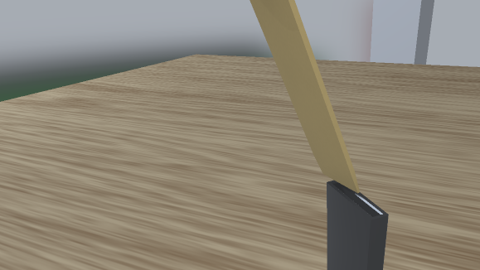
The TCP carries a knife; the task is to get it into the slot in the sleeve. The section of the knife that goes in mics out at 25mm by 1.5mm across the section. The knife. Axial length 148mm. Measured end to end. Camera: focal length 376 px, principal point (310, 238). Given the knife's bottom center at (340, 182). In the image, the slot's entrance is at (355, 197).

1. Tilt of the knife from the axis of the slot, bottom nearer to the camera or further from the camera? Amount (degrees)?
further, 6°

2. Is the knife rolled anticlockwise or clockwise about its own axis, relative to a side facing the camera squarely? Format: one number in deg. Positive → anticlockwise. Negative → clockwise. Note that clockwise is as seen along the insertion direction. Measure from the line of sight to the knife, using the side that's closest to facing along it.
22

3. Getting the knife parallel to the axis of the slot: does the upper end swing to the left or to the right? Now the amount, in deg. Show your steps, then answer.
Bottom at (340, 182)
50 mm back along its center line: (283, 34)
If it were straight, that would be at (343, 19)
The difference has a component of 58.4 px to the left
At about 3.59 px/mm, that's 58.4 / 3.59 = 16.3 mm
Its upper end leans asin(16.3 / 50) = 19° that way, so its bottom points to the right
Final answer: right, 19°

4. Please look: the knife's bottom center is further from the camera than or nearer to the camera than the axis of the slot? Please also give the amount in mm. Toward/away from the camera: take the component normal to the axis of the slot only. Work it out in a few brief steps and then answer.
Bottom at (340, 182), slot at (355, 197)
Gap along the axis ≈ 1.4 mm
Pushed straight in, it lands at (340, 186)
Its miss has a component of 10.8 px further from the camera
Scale that way ≈ 1.33 px/mm
Offset = 10.8 / 1.33 = 8.1 mm
Final answer: further, 8.1 mm

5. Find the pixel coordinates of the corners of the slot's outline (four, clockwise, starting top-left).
(332, 182), (340, 181), (381, 213), (373, 216)

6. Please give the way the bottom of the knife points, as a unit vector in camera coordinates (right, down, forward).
[0.36, 0.73, 0.58]

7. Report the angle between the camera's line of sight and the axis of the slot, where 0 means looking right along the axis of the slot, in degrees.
62°
